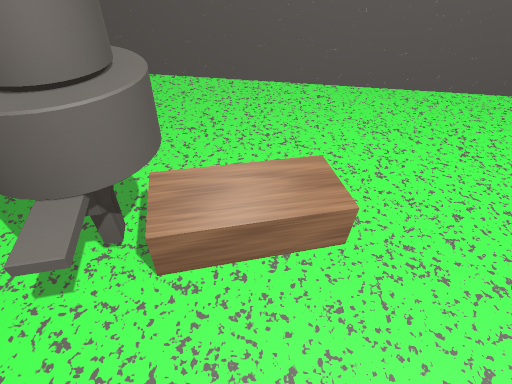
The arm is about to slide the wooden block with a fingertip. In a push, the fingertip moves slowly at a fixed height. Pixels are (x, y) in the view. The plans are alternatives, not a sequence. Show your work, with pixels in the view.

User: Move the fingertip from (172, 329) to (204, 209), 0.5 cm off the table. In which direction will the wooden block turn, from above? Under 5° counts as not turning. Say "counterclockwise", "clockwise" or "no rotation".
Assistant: Center of mass: (249, 208)
Looking along the push, its line passes 3.2 cm left of the center of mass.
Pushing on the left turns it clockwise.
Answer: clockwise

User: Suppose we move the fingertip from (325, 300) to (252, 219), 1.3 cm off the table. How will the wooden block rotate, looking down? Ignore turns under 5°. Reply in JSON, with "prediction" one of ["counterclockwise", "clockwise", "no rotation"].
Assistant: Center of mass: (249, 208)
Looking along the push, its line passes 0.1 cm left of the center of mass.
That leaves almost no lever to turn it.
Answer: {"prediction": "no rotation"}

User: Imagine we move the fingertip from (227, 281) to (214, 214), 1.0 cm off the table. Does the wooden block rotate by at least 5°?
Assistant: Center of mass: (249, 208)
Looking along the push, its line passes 2.2 cm left of the center of mass.
Pushing on the left turns it clockwise.
Answer: Yes
